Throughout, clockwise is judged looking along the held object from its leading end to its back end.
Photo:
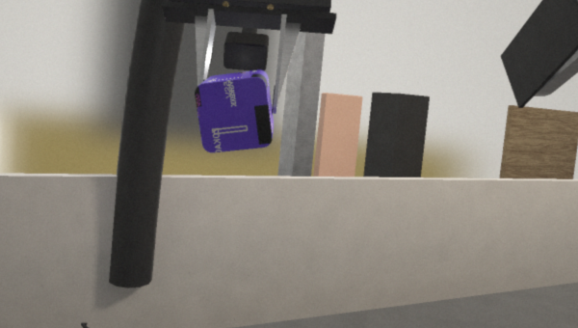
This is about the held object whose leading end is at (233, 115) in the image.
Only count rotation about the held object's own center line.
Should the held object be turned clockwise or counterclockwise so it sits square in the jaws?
Clockwise
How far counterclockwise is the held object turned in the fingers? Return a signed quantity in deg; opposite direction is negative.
+12
